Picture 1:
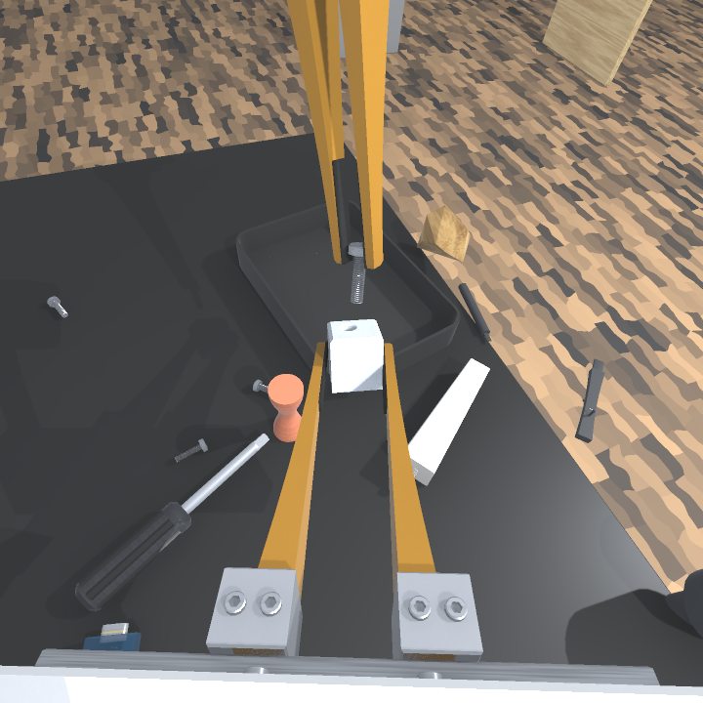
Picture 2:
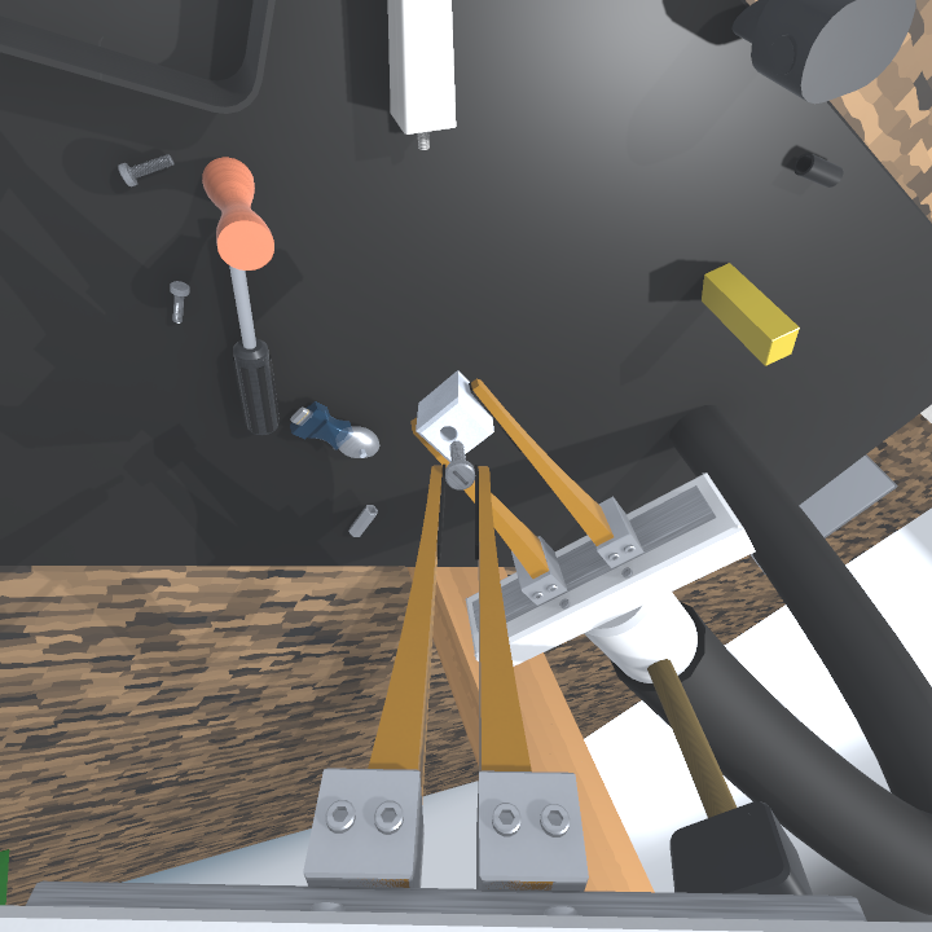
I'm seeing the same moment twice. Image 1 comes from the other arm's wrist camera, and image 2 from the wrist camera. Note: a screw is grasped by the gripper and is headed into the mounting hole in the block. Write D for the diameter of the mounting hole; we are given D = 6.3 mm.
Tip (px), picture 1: (356, 301)
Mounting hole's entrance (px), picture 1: (348, 327)
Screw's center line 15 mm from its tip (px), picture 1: (359, 264)
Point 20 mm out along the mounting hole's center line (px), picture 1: (347, 280)
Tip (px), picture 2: (456, 446)
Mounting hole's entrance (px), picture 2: (447, 434)
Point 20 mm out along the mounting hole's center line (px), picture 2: (447, 464)
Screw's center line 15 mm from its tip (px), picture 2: (459, 466)
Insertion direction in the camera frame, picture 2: [-0.02, -0.55, 0.84]
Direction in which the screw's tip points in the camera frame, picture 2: [-0.06, -0.46, 0.88]
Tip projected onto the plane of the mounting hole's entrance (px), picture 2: (456, 430)
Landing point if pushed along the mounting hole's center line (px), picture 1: (357, 327)

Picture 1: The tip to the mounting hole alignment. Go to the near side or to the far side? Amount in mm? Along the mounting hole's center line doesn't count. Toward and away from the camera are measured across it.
1 mm to the far side

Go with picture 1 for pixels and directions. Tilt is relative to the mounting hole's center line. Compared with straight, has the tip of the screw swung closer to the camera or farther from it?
closer

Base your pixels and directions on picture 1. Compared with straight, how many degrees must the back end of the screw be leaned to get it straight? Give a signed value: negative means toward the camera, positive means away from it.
-3°

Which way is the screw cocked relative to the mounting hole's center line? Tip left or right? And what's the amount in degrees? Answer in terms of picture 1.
5° left
